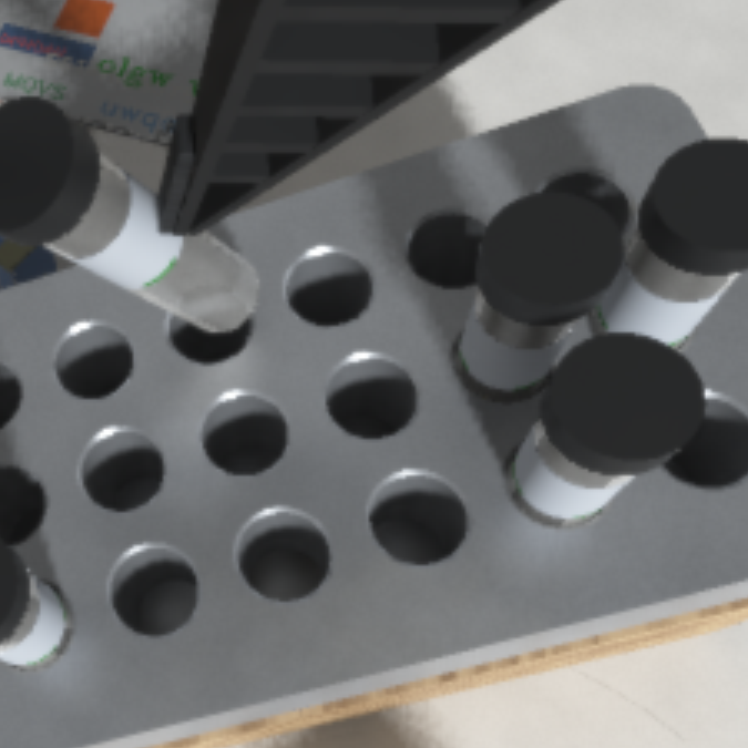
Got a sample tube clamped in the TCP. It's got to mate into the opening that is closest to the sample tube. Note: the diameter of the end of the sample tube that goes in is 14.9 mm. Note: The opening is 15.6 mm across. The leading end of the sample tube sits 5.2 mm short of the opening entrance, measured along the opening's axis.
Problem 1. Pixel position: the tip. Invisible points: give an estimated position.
[223, 294]
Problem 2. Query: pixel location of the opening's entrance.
[208, 324]
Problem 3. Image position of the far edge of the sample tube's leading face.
[215, 262]
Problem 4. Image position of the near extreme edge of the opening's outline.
[216, 360]
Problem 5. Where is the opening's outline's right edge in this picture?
[249, 315]
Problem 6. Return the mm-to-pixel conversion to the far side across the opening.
4.7
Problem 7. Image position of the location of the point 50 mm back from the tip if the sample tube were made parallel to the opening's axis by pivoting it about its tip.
[193, 130]
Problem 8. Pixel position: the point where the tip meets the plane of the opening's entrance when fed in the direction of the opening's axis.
[225, 307]
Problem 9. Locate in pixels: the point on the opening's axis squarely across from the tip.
[206, 312]
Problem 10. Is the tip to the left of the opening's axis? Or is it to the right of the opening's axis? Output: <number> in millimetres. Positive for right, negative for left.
3.8
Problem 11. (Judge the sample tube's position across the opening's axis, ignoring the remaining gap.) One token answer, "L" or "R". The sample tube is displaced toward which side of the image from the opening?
R
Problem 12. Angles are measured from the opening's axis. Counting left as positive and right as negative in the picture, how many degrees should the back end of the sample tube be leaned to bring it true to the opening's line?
-19.8°
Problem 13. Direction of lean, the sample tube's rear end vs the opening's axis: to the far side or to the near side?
near side
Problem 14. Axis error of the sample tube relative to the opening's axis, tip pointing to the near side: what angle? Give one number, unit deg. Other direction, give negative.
-7.7
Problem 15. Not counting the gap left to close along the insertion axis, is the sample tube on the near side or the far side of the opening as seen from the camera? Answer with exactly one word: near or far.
far
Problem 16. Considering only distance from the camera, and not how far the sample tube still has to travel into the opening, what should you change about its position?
Move it closer to the camera
